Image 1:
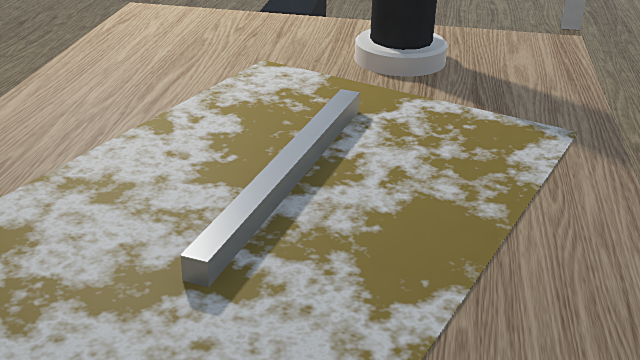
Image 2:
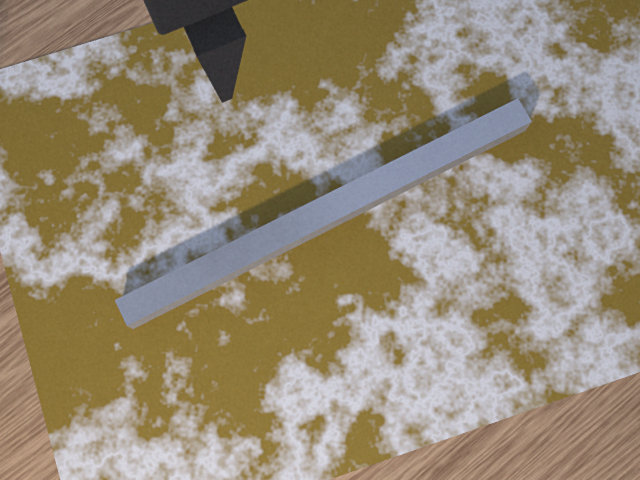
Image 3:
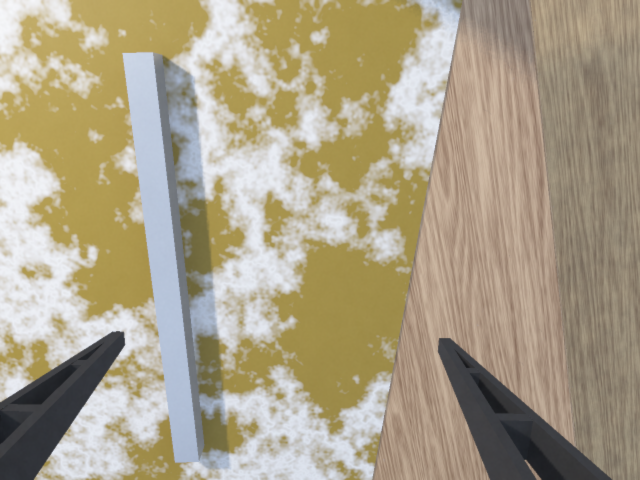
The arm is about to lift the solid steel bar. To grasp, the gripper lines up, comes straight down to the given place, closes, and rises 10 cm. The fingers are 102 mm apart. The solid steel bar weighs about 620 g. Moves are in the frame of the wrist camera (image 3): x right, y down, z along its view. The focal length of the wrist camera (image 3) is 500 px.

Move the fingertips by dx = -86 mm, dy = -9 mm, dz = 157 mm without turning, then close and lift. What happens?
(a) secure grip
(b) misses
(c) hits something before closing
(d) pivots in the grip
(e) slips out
a

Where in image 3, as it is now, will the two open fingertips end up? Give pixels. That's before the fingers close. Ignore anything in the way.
[85, 275] and [245, 278]

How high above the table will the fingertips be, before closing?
11 mm

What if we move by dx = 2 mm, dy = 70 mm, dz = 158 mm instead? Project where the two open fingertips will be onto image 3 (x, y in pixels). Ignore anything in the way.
[223, 399] and [382, 402]

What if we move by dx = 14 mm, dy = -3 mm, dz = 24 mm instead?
[188, 317] and [461, 322]

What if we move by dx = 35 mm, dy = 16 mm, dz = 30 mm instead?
[245, 363] and [509, 369]

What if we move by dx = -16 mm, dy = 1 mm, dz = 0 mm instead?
[76, 342] and [389, 348]

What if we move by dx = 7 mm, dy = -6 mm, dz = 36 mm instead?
[176, 304] and [433, 310]

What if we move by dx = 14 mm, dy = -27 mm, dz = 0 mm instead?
[166, 256] and [480, 263]

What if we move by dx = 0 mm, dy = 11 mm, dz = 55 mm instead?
[174, 339] and [408, 343]
